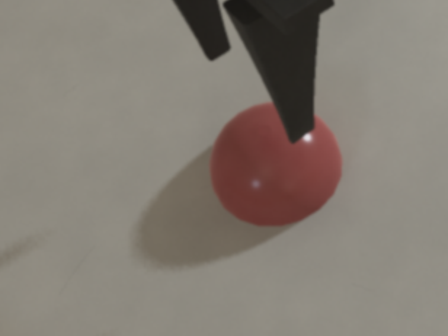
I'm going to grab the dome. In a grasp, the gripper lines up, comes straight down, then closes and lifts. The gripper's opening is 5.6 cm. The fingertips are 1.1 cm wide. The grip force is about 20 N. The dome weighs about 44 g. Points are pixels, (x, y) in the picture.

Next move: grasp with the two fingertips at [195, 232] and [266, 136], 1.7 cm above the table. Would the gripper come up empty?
Yes.
